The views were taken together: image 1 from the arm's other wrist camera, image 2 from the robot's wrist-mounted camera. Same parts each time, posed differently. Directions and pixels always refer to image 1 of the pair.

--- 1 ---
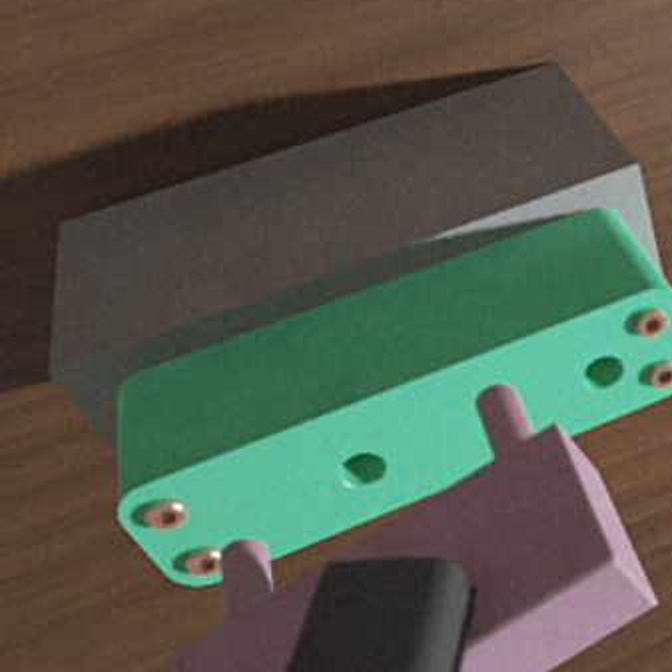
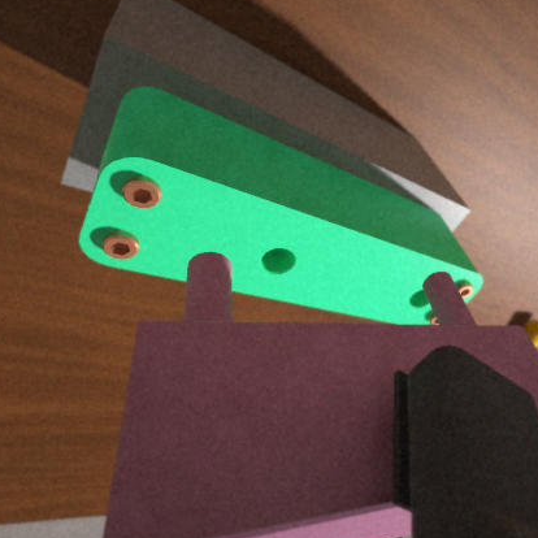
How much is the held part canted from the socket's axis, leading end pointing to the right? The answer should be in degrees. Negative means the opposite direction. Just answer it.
1

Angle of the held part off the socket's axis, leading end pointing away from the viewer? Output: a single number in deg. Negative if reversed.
-2
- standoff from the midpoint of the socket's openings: 13.9 mm

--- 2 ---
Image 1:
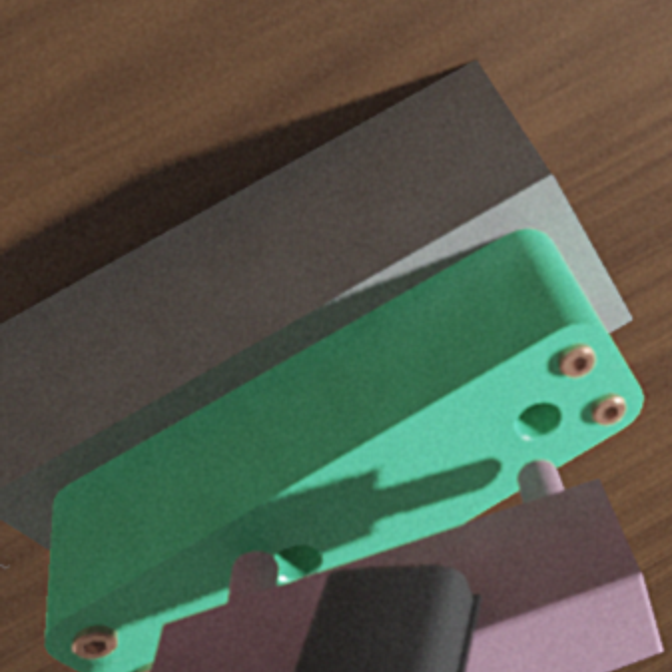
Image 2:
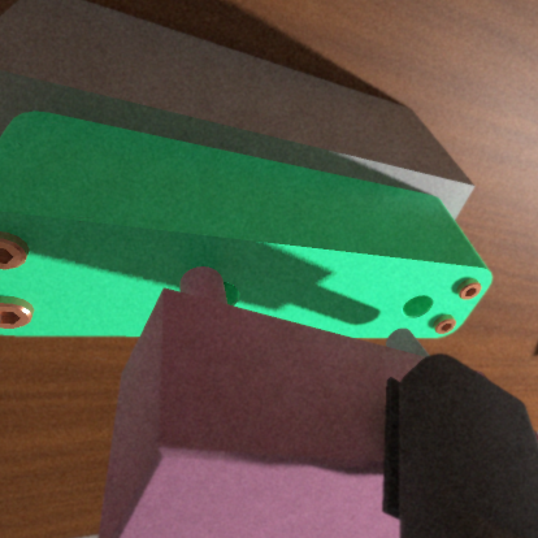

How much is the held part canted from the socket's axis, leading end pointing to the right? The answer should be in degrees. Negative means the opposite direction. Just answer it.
5

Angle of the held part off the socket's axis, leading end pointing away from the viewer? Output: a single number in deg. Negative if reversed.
15
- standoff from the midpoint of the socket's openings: 3.1 mm

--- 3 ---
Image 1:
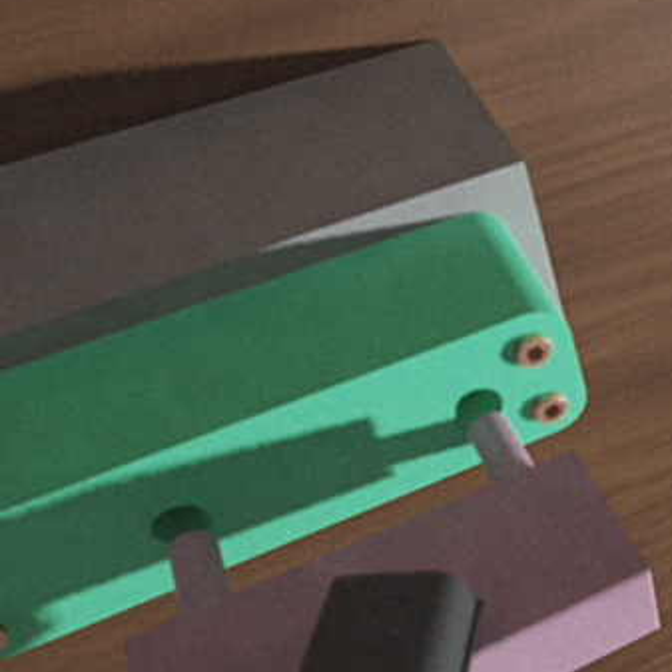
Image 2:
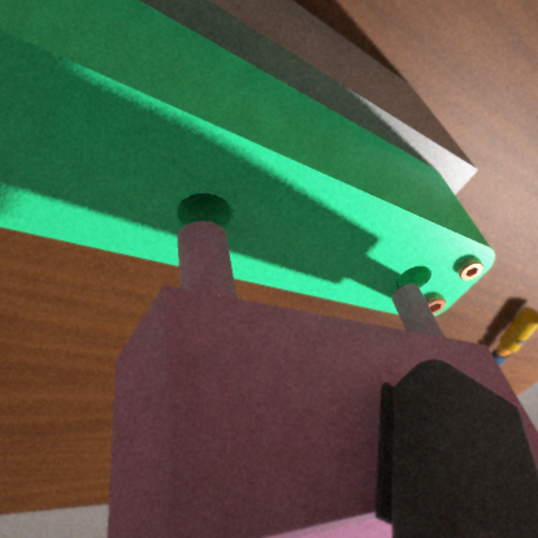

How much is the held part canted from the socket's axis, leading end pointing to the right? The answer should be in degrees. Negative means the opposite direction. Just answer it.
-2

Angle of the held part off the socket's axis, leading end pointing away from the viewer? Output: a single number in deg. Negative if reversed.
1
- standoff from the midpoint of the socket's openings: 1.0 mm

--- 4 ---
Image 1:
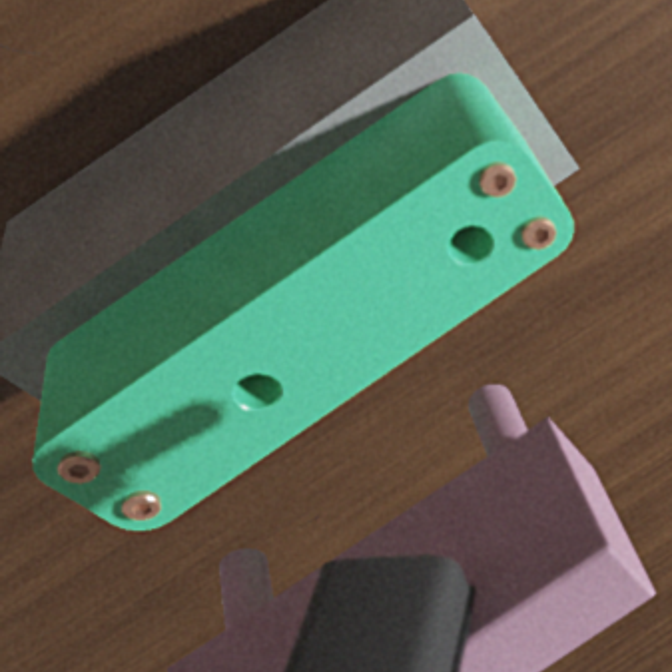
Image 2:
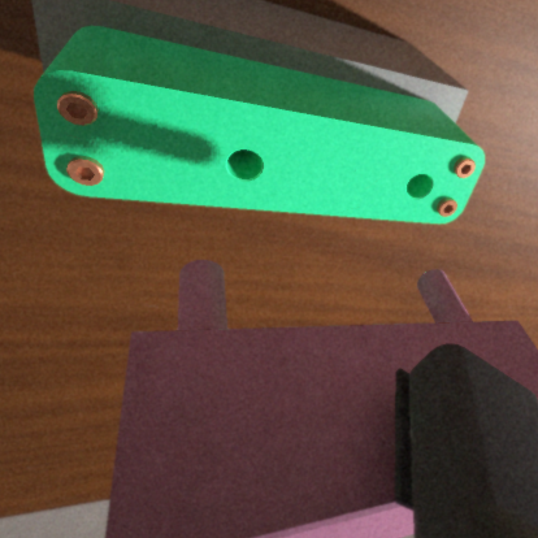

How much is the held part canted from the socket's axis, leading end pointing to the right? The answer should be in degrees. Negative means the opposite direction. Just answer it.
-1

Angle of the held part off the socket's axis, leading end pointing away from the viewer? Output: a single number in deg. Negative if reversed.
-1
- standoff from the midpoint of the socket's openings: 27.2 mm

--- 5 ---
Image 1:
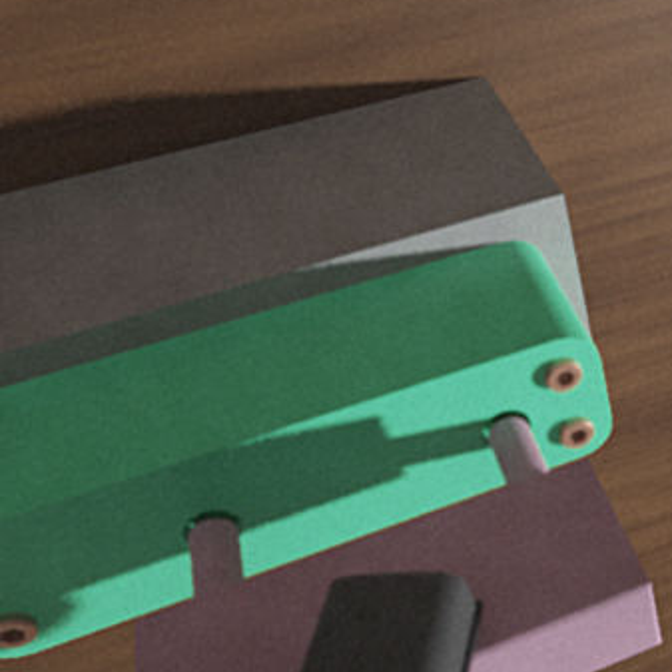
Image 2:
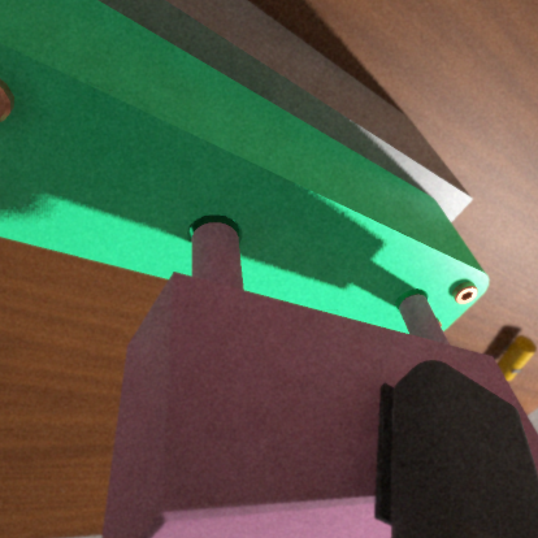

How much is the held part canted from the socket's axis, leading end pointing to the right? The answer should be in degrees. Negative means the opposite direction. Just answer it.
0

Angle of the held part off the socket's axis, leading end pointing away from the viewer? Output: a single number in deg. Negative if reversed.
0
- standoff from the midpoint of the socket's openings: 0.4 mm
